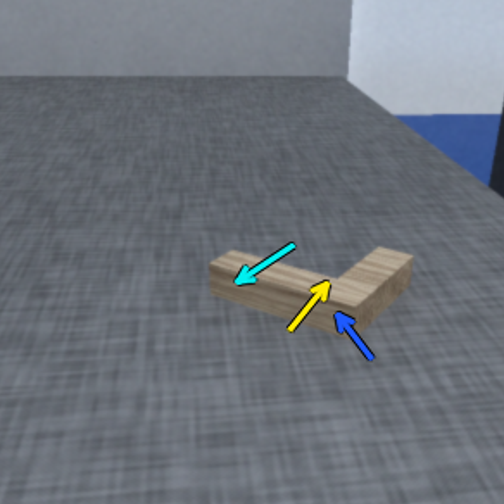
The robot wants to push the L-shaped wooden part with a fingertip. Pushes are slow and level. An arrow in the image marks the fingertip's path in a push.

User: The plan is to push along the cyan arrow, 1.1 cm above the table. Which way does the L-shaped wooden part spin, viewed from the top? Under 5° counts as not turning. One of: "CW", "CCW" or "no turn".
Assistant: CCW

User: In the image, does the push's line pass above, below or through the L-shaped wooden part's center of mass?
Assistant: Above it

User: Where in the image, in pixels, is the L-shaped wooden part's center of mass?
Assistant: (321, 288)

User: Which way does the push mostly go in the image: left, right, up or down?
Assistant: left

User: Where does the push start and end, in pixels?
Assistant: From (292, 245) to (238, 281)
